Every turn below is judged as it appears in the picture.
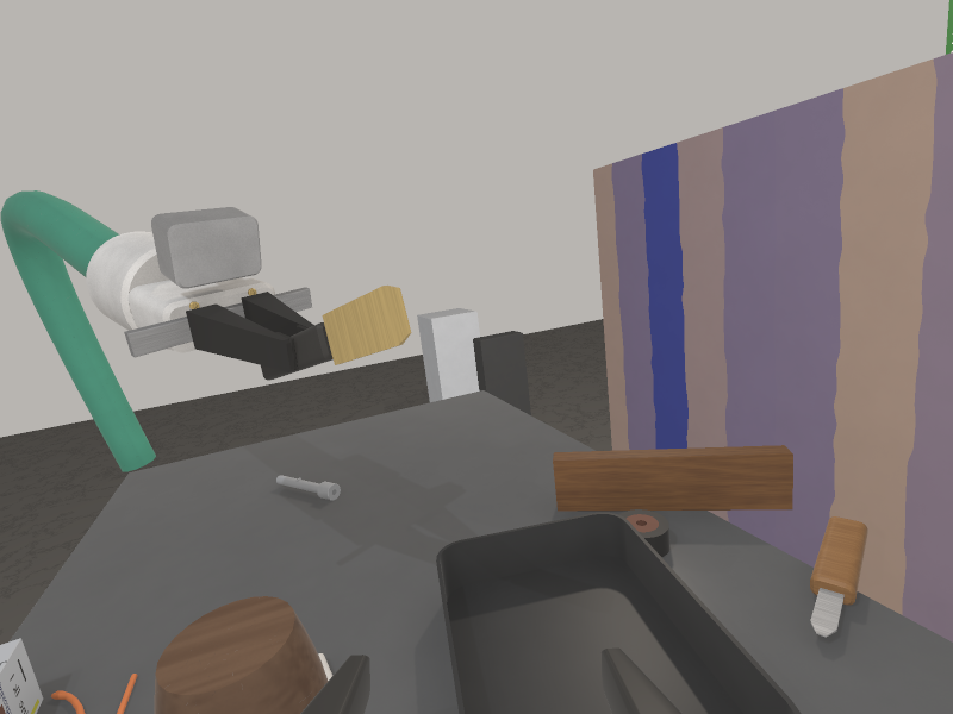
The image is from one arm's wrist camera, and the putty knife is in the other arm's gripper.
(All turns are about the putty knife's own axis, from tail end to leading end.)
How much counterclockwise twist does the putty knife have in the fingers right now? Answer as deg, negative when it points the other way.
-8
